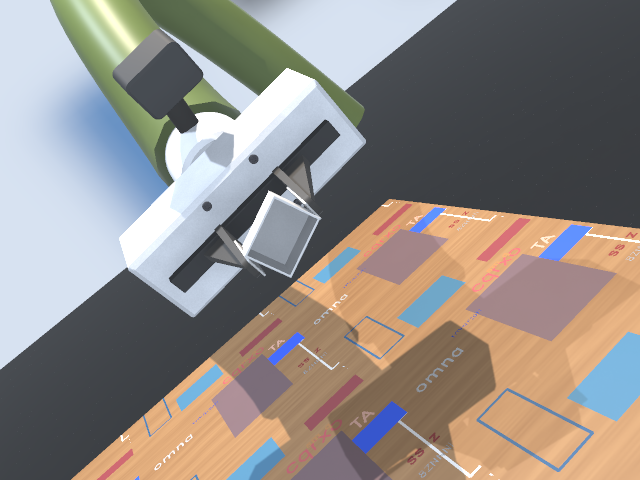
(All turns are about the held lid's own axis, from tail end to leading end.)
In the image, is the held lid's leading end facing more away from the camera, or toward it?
Toward
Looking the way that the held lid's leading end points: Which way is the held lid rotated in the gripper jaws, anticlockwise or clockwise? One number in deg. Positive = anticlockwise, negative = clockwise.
-19
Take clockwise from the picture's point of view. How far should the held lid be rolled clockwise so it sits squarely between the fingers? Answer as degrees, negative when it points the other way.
19
